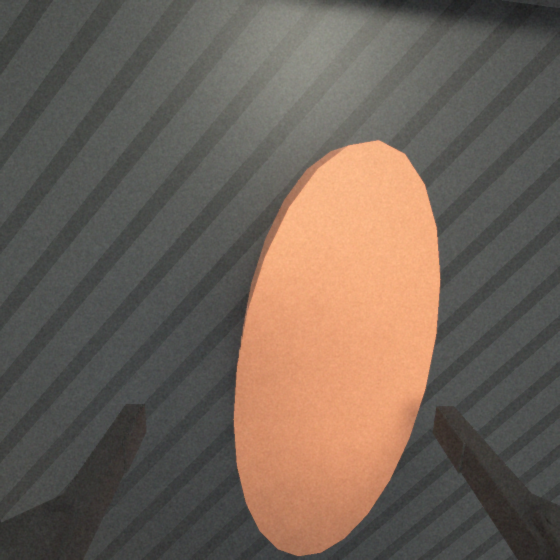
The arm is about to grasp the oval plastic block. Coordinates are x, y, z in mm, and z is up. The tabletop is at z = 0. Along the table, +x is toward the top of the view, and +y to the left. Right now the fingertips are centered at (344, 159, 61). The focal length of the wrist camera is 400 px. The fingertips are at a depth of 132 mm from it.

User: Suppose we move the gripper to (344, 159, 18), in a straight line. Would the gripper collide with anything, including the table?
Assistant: Yes
